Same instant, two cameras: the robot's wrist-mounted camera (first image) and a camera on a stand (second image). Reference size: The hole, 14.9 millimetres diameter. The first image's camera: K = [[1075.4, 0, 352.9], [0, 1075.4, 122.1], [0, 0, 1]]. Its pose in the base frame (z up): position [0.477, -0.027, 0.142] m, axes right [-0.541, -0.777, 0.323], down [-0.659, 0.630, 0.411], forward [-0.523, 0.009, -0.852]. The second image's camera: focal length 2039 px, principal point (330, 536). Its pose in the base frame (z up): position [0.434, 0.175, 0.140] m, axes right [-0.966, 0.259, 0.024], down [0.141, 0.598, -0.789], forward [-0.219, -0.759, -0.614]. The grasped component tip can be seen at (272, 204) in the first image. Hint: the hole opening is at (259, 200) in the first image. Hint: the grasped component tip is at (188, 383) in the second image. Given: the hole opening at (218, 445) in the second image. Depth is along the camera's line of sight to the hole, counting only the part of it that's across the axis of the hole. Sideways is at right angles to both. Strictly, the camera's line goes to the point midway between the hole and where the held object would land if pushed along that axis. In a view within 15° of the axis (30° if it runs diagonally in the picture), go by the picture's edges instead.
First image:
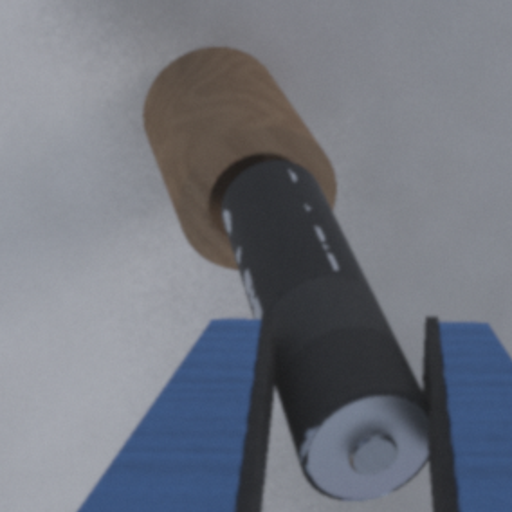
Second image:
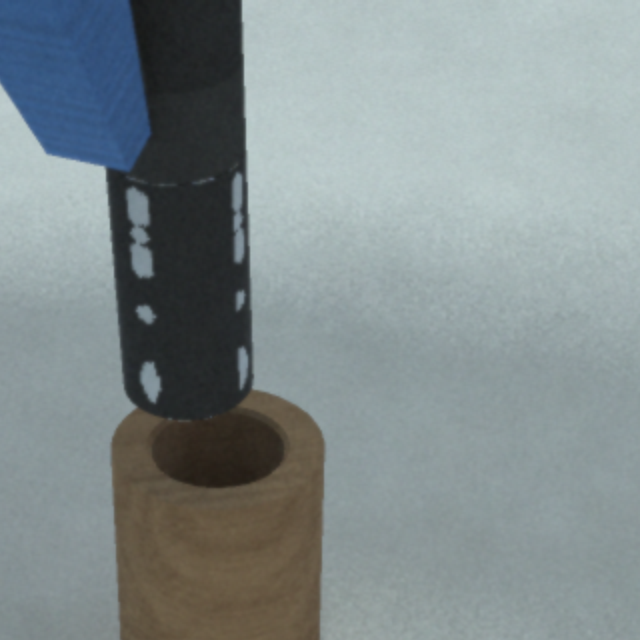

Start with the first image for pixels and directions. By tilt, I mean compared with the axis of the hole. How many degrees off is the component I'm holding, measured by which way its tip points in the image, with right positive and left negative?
3°

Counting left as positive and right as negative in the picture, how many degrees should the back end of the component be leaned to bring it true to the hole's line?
-3°

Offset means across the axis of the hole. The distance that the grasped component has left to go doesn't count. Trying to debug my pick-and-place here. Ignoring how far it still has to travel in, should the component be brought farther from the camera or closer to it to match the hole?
Farther

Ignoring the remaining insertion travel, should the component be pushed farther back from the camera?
Yes.

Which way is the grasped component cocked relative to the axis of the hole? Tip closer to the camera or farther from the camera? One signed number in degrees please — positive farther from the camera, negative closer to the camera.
2

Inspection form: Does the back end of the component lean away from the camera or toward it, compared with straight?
The back end leans 2° toward the camera.
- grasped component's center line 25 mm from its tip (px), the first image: (313, 306)
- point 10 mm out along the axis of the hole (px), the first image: (277, 235)
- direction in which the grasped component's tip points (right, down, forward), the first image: [-0.26, -0.42, 0.87]
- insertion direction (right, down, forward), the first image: [-0.32, -0.41, 0.85]
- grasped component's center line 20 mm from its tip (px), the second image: (179, 228)
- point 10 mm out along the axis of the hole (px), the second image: (217, 370)
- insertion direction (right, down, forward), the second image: [-0.02, 0.79, 0.61]
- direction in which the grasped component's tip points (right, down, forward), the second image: [0.00, 0.75, 0.66]
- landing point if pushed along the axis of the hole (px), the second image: (190, 438)
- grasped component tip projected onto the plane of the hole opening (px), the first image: (258, 180)

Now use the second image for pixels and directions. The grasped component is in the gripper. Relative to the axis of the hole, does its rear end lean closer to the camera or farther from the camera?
closer

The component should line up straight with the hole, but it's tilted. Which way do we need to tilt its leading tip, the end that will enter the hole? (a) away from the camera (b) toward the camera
b

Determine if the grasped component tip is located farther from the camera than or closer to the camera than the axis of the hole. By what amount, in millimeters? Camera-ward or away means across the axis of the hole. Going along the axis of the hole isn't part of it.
1 mm farther
